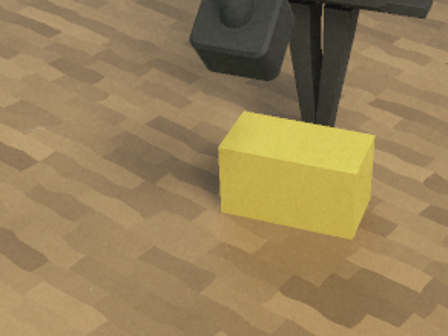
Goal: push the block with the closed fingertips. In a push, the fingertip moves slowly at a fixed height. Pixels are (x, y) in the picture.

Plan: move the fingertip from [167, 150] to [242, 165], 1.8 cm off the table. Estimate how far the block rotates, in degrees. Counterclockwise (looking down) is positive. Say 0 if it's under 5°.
0
